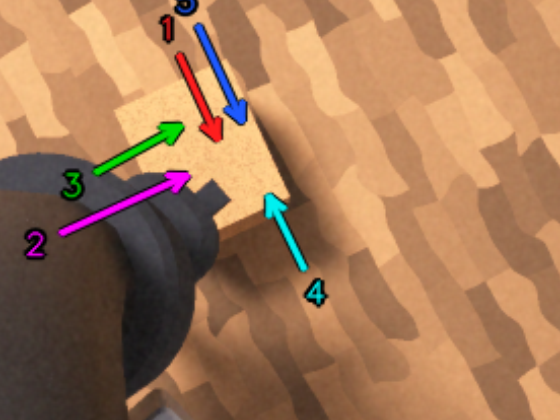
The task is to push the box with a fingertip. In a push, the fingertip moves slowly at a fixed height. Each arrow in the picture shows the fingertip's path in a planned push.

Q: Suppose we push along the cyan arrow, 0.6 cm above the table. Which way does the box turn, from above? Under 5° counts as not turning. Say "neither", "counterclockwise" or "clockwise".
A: counterclockwise
